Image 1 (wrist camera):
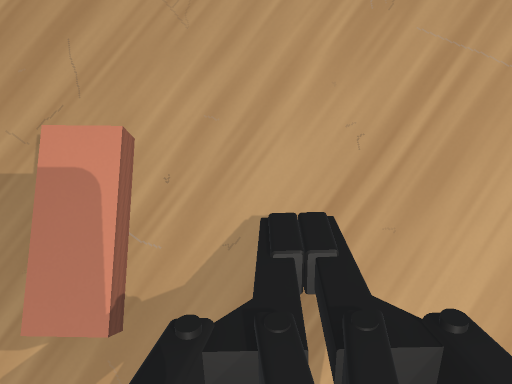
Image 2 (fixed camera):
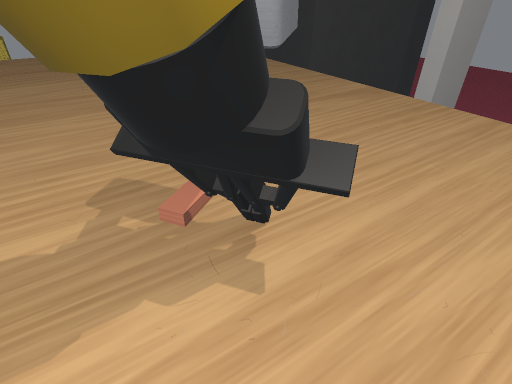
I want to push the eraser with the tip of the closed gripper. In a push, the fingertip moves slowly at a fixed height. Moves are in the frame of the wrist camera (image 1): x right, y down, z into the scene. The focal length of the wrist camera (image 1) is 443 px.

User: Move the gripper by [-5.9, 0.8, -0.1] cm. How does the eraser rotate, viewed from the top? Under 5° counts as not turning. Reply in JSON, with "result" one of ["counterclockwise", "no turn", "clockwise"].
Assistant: {"result": "clockwise"}

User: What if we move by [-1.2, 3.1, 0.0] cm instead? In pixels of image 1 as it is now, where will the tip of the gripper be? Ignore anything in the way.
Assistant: [251, 347]
